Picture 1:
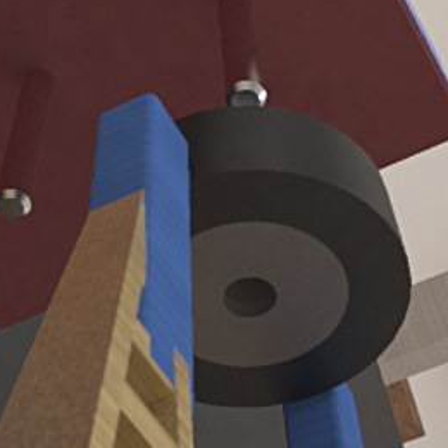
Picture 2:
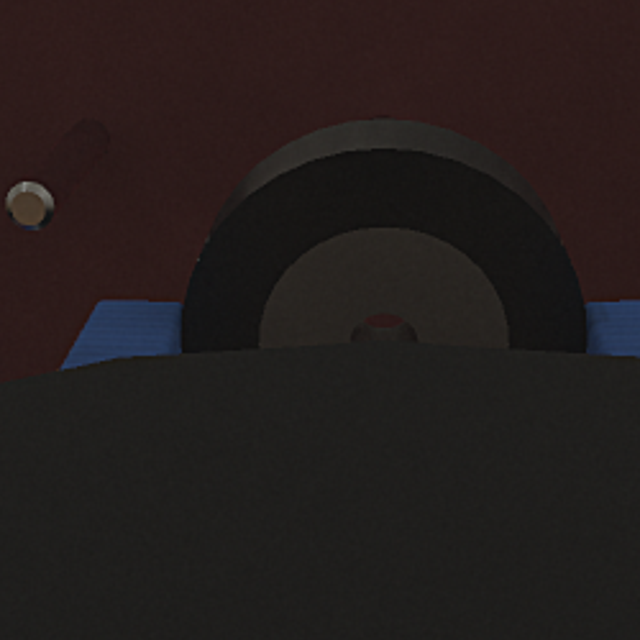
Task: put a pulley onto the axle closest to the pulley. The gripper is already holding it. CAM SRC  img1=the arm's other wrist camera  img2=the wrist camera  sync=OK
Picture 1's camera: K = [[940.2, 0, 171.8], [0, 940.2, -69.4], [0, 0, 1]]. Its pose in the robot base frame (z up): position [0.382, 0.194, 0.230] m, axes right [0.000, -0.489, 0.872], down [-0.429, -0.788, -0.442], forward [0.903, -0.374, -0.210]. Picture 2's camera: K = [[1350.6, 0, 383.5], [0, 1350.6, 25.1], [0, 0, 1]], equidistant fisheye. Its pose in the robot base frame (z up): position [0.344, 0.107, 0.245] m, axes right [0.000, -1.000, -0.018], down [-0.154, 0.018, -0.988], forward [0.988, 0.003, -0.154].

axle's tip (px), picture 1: [246, 101]
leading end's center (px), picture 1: [242, 222]
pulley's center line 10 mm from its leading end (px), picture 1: [247, 276]
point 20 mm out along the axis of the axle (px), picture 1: [255, 182]
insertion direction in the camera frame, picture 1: [0.00, -0.43, 0.90]
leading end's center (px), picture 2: [384, 298]
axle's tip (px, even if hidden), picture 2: [382, 206]
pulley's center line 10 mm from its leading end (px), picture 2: [384, 332]
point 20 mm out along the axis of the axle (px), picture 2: [382, 256]
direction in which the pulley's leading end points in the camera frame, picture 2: [0.00, -0.15, 0.99]
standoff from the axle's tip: 27 mm
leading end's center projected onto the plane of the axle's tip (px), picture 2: [384, 226]
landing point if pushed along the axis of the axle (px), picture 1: [231, 108]
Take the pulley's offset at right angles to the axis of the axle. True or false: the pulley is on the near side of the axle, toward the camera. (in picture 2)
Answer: False
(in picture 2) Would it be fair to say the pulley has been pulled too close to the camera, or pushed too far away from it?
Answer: pushed
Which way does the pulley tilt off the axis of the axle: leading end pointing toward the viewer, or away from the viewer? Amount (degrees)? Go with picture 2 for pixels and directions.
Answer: 0 degrees
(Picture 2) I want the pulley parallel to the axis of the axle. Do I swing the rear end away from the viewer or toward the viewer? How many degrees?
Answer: 0 degrees
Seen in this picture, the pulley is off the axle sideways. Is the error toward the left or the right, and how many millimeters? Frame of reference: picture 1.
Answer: Toward the left, 2 mm
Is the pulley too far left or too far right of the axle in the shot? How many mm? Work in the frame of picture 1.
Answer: Left, 2 mm
